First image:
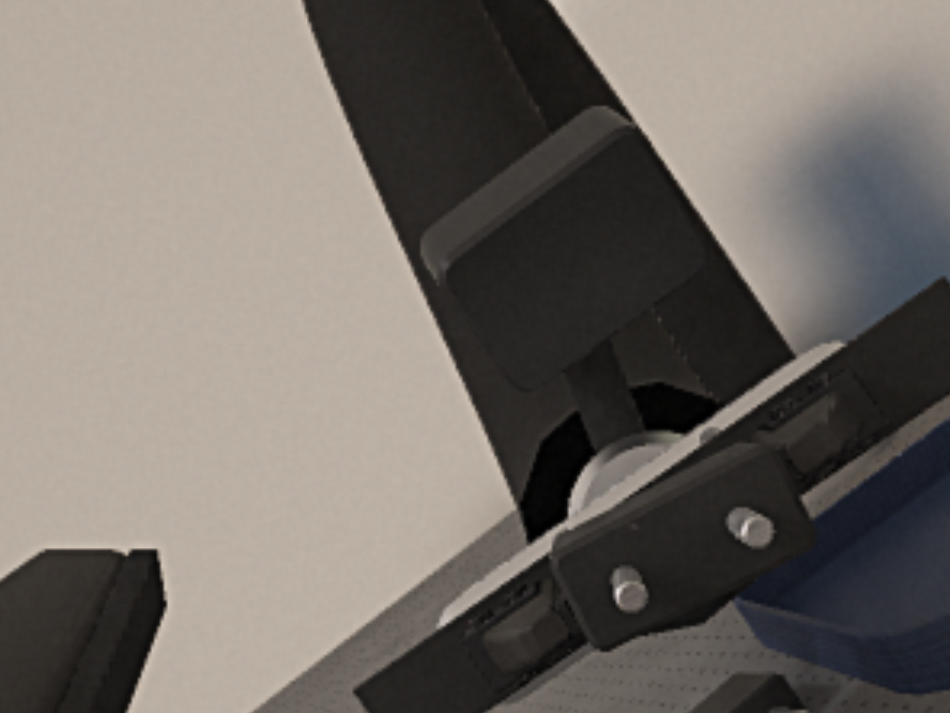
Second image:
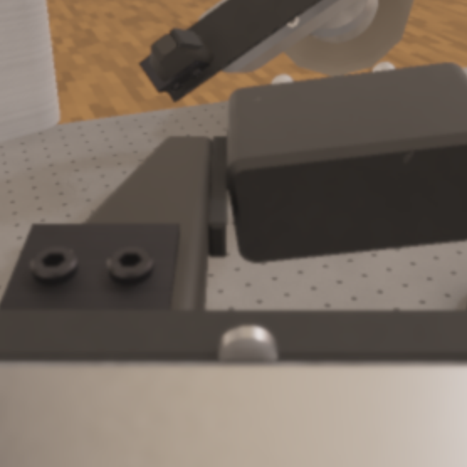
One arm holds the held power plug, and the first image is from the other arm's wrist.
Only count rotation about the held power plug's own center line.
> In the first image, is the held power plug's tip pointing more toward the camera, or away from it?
Toward

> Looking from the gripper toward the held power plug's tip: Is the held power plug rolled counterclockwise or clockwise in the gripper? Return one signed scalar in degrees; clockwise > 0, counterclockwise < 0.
-8

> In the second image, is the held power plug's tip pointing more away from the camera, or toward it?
Away
